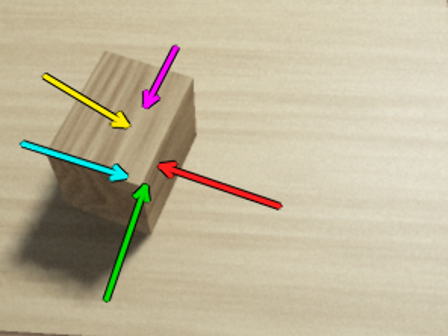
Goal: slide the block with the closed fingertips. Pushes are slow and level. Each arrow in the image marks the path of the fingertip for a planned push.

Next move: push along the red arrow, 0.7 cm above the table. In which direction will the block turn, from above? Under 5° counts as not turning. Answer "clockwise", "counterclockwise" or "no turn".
no turn
